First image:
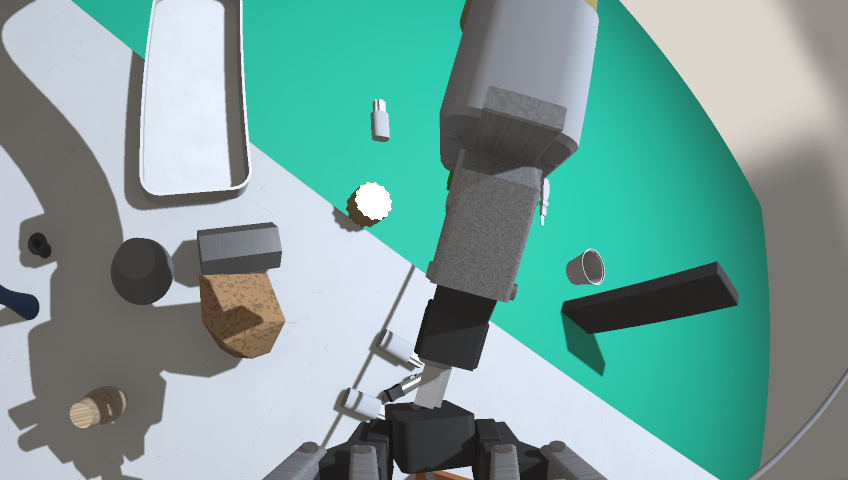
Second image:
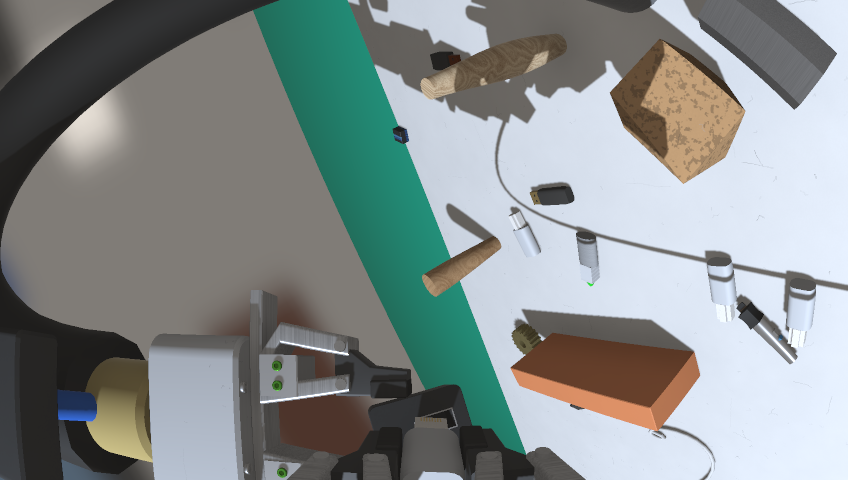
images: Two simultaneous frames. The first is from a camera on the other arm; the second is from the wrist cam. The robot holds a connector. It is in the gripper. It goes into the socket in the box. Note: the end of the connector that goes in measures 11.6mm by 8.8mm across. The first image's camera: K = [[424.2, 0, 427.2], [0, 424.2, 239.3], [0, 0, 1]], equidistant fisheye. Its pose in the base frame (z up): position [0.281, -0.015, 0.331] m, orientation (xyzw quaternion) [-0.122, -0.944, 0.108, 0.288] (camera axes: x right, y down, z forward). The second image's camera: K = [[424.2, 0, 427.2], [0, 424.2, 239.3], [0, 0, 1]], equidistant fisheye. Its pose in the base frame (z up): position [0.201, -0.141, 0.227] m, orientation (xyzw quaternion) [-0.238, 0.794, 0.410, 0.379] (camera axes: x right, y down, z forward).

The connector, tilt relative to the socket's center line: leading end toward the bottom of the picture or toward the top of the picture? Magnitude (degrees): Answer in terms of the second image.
Up, 19 degrees

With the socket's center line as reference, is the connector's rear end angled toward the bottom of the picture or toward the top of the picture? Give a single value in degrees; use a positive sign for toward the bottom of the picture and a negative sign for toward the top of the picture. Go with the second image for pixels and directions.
19

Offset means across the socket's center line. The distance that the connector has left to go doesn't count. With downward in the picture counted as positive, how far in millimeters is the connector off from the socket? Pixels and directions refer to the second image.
+1 mm

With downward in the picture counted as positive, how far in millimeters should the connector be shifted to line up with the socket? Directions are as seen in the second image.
-1 mm

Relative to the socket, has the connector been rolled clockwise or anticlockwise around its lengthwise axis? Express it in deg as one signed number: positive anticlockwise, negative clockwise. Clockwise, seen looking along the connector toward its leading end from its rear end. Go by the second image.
-19

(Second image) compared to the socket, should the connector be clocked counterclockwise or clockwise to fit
counterclockwise

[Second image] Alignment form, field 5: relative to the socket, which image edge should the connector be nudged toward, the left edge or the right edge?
Right edge

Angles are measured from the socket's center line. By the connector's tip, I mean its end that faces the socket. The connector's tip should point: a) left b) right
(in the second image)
a

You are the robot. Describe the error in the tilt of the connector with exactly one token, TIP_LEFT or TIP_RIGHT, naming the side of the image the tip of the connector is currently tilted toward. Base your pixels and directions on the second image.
TIP_RIGHT
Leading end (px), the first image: (425, 402)
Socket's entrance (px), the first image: (423, 406)
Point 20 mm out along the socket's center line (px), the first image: (420, 350)
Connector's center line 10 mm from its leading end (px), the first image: (432, 375)
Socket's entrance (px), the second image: (439, 421)
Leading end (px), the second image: (430, 425)
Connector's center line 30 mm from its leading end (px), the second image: (431, 463)
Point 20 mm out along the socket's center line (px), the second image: (450, 426)
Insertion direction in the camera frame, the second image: [-0.17, 0.33, 0.93]
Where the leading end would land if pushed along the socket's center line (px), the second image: (429, 424)
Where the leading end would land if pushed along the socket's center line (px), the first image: (425, 408)
